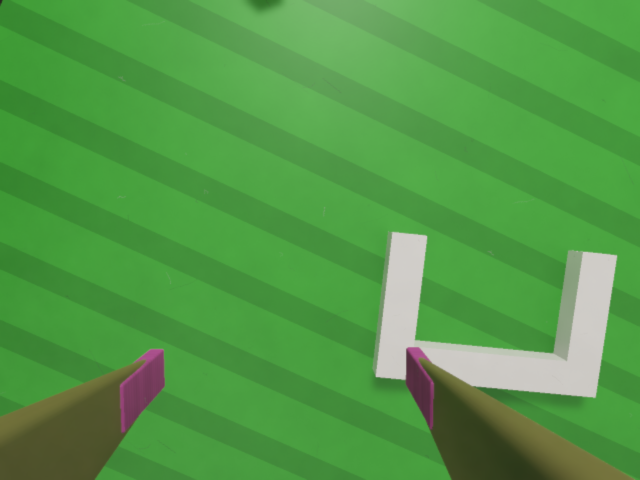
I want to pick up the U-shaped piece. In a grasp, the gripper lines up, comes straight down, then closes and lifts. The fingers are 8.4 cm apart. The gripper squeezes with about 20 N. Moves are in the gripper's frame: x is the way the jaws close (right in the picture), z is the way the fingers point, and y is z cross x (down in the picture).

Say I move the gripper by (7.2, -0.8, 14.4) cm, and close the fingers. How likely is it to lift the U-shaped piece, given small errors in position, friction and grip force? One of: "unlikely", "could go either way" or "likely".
likely

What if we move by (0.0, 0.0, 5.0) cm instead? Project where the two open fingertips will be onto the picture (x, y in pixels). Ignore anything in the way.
(207, 325) and (379, 324)

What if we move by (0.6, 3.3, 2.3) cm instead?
(205, 420) and (405, 418)

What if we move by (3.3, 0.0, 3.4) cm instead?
(271, 335) and (459, 334)

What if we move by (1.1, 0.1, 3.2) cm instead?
(220, 339) and (411, 338)

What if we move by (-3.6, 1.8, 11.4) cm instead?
(183, 323) and (308, 323)

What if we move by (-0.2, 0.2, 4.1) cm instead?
(197, 334) and (378, 333)

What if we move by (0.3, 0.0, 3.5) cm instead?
(204, 335) and (392, 334)

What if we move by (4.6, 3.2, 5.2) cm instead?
(303, 386) and (469, 385)
